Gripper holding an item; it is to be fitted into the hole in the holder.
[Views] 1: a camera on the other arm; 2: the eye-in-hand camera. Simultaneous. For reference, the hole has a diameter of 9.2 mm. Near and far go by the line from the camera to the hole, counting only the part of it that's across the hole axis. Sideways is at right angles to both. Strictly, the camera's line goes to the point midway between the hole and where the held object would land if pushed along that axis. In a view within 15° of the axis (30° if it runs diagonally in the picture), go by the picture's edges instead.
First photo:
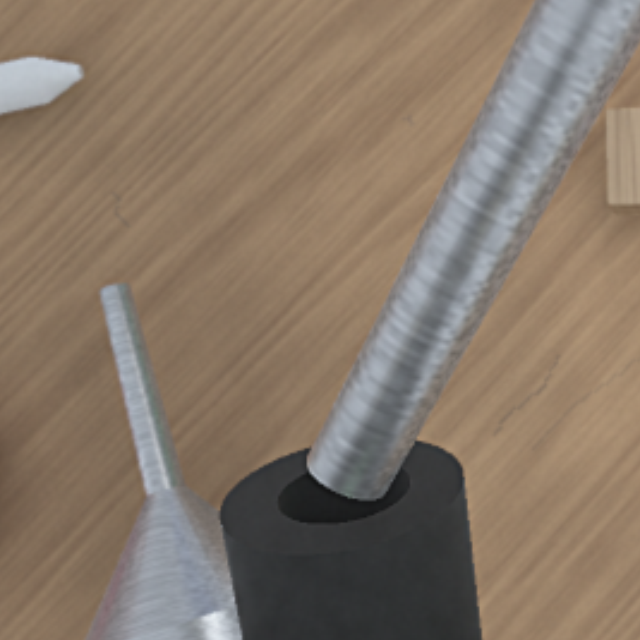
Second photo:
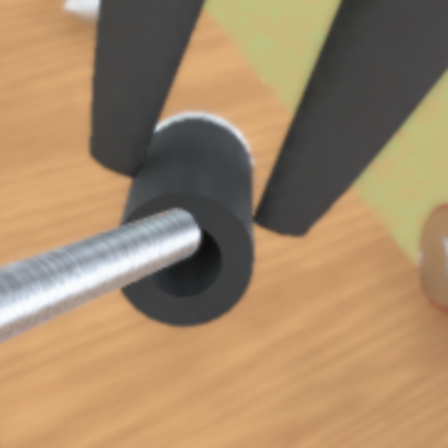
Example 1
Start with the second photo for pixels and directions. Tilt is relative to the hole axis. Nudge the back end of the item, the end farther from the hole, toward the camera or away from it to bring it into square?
Away from it

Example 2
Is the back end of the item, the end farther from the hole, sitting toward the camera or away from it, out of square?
Toward the camera

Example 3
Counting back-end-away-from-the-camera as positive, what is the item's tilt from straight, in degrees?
-1.6 degrees

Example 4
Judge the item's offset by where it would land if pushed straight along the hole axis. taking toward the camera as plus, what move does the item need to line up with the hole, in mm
-4.8 mm

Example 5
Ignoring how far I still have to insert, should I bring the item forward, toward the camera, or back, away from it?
I should bring it back.

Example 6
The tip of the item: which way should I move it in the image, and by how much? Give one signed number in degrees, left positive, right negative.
31.5°

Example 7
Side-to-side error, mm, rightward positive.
-1.0 mm

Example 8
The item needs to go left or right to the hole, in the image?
Right

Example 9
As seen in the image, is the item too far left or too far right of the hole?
Too far left
